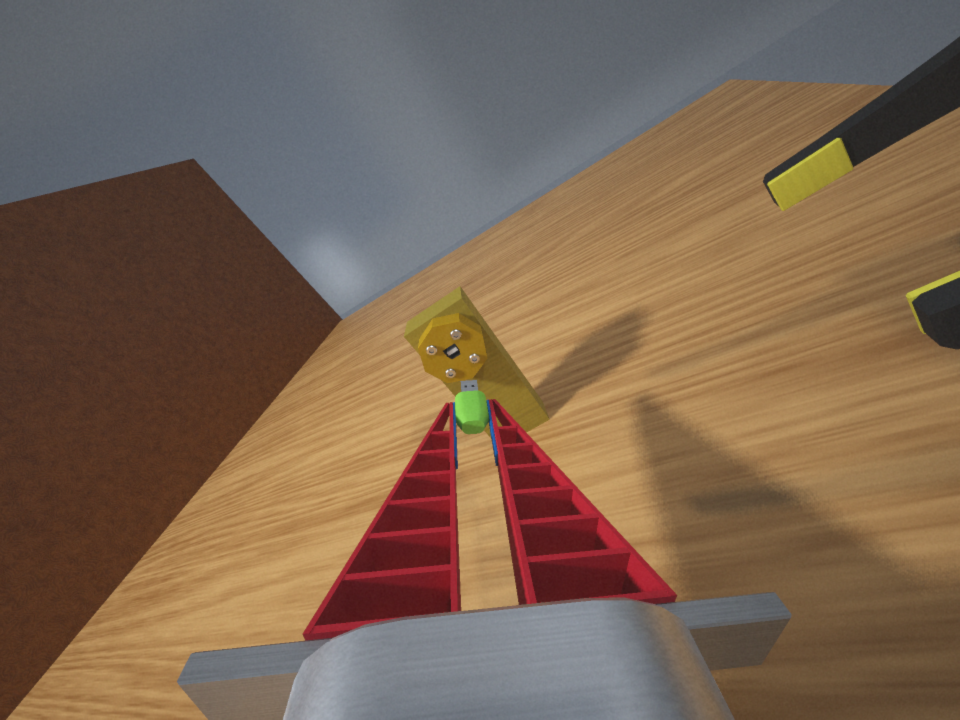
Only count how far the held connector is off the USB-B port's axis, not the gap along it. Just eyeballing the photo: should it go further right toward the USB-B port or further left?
It should go further left.

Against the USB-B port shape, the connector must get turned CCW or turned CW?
CCW

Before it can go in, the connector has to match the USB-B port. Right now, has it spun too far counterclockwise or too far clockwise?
clockwise

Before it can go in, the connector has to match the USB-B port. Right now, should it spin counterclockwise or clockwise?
counterclockwise

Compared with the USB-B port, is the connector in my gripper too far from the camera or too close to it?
It's too far from the camera.

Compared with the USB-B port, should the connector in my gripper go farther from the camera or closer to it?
It should go closer to the camera.

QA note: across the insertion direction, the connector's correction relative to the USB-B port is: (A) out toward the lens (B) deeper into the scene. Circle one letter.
A
